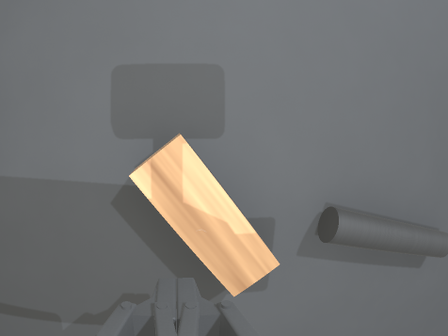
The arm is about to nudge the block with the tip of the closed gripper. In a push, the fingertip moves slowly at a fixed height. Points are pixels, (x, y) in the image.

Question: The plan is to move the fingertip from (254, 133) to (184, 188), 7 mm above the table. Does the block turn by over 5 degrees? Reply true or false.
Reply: true
